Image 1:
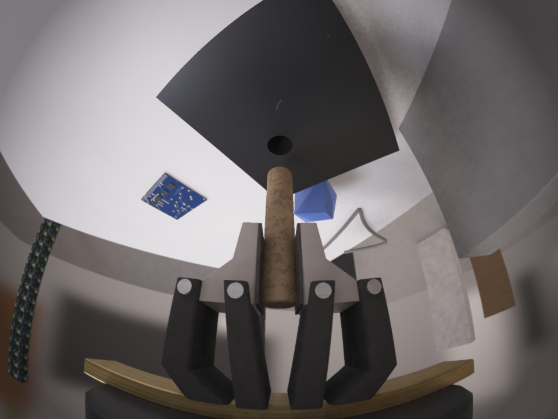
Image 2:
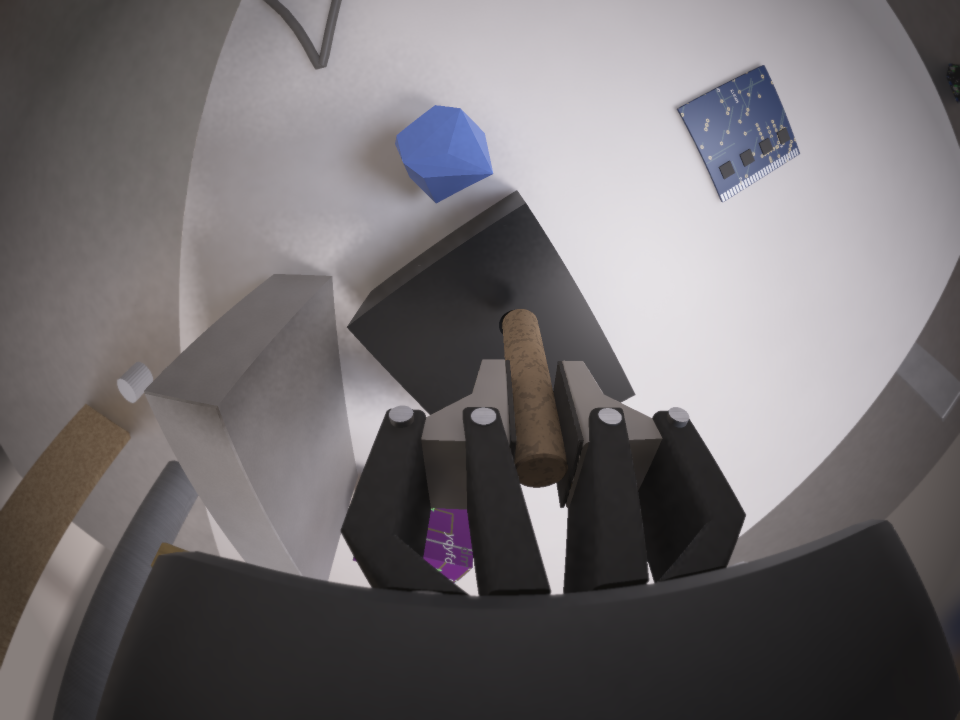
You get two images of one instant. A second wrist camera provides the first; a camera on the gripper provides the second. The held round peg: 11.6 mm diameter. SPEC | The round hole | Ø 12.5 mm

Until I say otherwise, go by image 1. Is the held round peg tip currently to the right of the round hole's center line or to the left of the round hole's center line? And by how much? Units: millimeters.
0 mm
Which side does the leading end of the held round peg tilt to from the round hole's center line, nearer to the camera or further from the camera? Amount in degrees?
further, 3 deg
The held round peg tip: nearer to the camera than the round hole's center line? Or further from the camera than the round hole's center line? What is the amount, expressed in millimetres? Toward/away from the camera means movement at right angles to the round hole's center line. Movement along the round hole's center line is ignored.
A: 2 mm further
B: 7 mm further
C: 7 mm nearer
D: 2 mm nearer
B
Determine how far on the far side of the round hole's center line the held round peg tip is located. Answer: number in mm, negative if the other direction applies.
7
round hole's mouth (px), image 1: (280,145)
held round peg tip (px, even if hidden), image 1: (279,175)
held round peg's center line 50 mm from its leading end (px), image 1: (279,277)
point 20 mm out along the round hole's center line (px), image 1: (279,174)
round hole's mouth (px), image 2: (515,325)
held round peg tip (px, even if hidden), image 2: (520,323)
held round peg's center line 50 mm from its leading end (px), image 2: (536,438)
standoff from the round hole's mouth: 13 mm
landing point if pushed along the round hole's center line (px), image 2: (517,306)
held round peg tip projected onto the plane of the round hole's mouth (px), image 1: (279,156)
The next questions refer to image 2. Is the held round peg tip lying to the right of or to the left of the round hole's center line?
right
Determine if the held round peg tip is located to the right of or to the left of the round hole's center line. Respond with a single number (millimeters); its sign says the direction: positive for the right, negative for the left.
2
